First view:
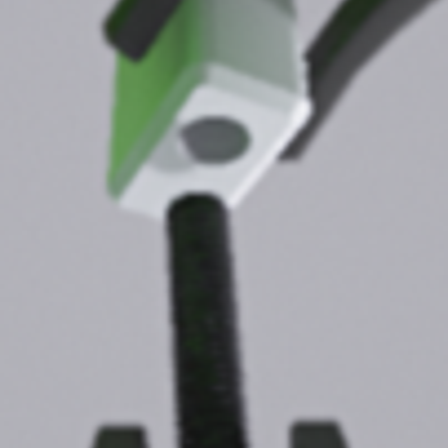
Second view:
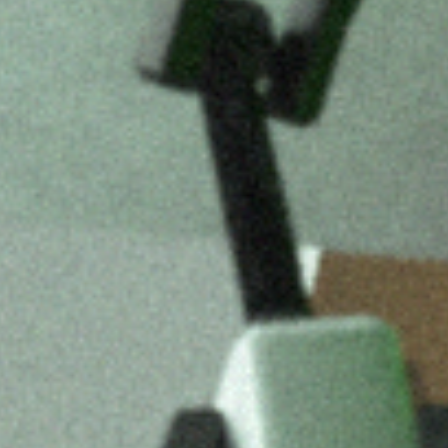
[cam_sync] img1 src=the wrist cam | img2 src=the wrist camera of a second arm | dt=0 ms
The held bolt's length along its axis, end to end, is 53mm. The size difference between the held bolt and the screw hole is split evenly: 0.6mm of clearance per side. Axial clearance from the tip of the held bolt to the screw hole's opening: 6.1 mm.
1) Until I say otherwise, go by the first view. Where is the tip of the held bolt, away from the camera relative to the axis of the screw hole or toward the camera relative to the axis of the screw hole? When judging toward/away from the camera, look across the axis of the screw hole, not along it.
away
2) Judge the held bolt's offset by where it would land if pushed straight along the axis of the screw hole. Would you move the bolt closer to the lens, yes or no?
Yes
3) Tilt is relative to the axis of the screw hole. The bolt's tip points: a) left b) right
a
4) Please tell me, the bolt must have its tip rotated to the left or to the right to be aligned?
To the right.
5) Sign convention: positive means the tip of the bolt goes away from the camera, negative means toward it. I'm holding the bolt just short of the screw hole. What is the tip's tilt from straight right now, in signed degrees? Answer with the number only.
-3
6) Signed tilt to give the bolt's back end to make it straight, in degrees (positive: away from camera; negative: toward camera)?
-3°
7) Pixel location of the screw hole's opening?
(214, 141)
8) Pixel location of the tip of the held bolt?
(196, 208)
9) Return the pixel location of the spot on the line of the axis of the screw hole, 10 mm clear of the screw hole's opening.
(216, 193)
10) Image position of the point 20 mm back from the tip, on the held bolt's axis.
(205, 325)
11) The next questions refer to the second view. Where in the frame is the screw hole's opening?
(307, 346)
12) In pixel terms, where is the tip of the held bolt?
(281, 326)
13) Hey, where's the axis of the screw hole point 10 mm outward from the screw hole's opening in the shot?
(296, 275)
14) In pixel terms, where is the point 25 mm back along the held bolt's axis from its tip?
(247, 174)
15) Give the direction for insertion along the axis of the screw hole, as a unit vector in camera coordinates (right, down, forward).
[0.16, 0.88, -0.45]
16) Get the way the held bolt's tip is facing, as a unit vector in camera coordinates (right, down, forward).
[0.22, 0.86, -0.45]
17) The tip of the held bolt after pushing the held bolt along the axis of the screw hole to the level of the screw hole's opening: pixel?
(287, 368)
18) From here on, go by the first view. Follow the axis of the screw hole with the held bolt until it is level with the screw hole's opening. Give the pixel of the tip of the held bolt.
(196, 177)
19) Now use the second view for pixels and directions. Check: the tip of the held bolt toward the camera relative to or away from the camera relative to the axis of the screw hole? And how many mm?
8 mm away
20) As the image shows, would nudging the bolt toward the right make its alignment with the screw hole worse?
No
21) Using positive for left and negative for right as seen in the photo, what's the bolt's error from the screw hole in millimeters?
+3 mm
